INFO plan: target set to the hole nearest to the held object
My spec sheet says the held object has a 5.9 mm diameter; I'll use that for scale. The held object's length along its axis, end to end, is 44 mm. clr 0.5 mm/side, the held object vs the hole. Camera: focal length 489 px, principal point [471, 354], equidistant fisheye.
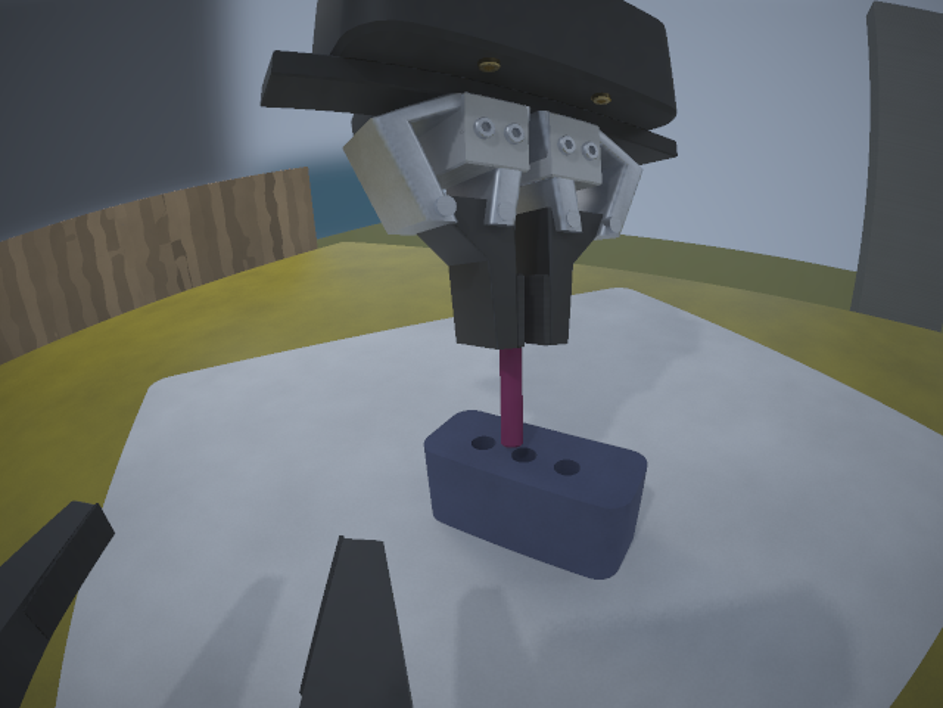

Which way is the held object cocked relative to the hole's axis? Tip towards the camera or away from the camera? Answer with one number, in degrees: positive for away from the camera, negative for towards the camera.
-19
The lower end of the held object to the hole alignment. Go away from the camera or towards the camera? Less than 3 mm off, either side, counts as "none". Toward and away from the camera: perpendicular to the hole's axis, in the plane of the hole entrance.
none
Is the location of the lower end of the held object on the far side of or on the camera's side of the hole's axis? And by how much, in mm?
1 mm to the far side
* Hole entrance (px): [523, 454]
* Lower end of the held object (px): [512, 445]
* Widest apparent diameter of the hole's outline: 26 px
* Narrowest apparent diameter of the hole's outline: 15 px
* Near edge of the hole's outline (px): [524, 462]
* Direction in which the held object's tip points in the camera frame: [0.03, 1.00, 0.08]
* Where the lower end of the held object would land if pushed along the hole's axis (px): [512, 453]
